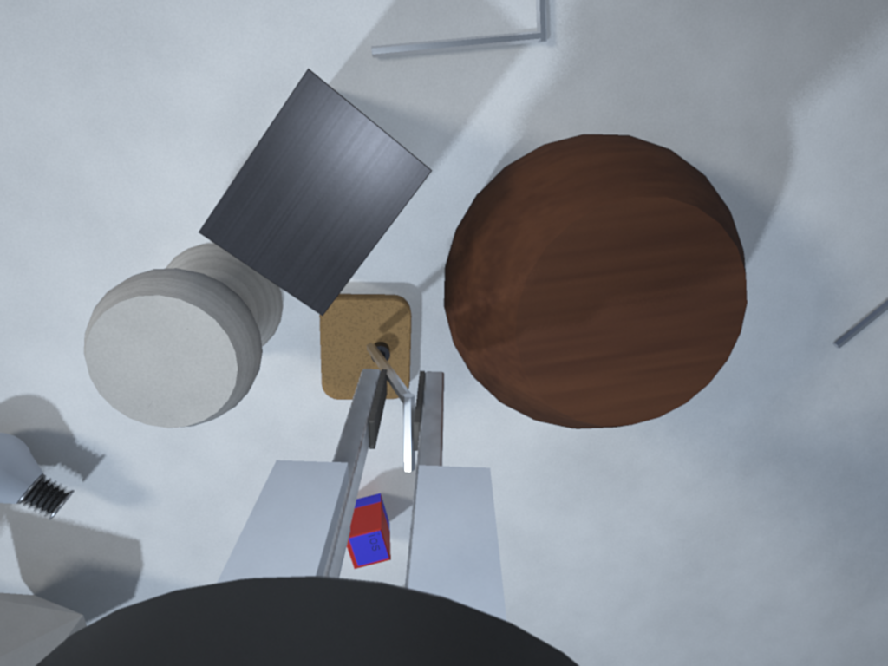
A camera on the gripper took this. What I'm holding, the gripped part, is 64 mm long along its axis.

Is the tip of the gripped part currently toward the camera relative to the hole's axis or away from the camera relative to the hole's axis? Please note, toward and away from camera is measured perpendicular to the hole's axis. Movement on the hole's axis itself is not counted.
Toward
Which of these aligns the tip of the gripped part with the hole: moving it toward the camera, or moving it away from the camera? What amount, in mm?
Away, 4.1 mm
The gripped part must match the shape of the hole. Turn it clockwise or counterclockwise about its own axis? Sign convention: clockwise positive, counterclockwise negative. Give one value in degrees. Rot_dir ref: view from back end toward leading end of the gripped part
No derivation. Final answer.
1
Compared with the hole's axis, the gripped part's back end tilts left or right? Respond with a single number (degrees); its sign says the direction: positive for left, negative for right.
-11
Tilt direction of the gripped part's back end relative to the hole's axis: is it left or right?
Right
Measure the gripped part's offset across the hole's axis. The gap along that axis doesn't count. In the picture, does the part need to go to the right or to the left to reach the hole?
It needs to go to the right.
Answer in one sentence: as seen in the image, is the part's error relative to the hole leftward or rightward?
Its error is leftward.
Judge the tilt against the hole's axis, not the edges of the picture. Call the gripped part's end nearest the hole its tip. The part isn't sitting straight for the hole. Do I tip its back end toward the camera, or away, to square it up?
Away
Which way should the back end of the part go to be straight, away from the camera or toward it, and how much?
Away from the camera, 6 degrees.
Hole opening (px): [380, 355]
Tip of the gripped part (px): [370, 346]
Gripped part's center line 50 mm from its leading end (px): [399, 387]
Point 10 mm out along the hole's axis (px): [380, 364]
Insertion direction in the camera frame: [-0.12, -0.33, 0.94]
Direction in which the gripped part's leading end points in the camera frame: [-0.31, -0.23, 0.92]
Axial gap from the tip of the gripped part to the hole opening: 1.5 mm
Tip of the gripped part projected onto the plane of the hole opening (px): [370, 345]
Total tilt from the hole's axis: 12 degrees
